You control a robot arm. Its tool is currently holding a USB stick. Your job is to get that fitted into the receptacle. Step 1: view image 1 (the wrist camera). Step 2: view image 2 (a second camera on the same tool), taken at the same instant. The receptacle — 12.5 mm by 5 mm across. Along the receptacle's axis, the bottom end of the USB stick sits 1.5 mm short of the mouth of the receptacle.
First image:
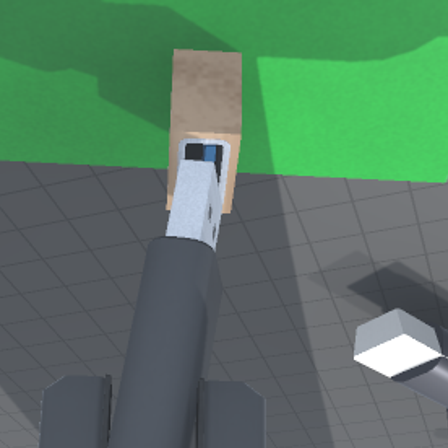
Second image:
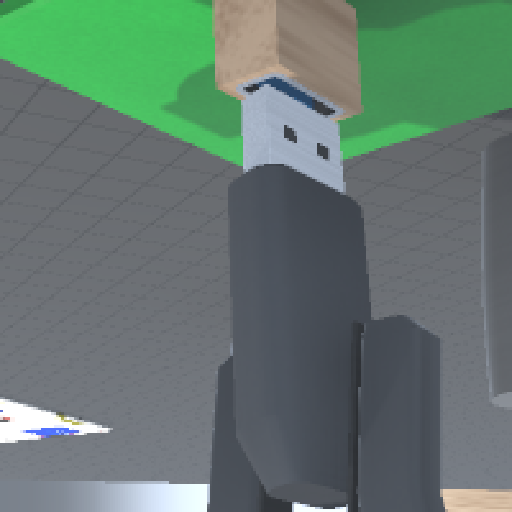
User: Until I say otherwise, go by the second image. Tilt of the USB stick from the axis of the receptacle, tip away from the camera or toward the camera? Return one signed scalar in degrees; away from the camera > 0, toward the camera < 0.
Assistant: 12.2
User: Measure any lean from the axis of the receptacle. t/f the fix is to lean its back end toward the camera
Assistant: false
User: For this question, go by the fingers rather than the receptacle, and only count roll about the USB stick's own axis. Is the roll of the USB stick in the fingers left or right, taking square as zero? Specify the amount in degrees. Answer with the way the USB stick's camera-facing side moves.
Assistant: left, 9.7°
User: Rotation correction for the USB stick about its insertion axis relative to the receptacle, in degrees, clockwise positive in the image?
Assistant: +9.0
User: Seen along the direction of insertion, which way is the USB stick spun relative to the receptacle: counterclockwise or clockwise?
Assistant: It's spun counterclockwise.
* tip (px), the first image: (202, 183)
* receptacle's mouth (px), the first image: (201, 174)
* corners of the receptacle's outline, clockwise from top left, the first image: (185, 142), (224, 144), (217, 203), (181, 202)
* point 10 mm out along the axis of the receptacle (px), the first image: (200, 235)
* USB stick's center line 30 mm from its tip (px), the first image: (163, 394)
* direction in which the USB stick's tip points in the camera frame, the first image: [0.17, -0.94, 0.30]
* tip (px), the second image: (290, 112)
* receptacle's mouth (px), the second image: (291, 100)
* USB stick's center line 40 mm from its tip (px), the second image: (310, 426)
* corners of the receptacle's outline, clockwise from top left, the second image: (241, 88), (275, 75), (338, 111), (305, 123)
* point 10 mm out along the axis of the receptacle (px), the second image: (294, 179)
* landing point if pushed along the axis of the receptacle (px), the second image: (290, 100)
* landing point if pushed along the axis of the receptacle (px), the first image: (202, 174)
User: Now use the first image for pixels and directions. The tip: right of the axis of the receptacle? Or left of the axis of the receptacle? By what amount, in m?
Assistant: right, 0.0001 m
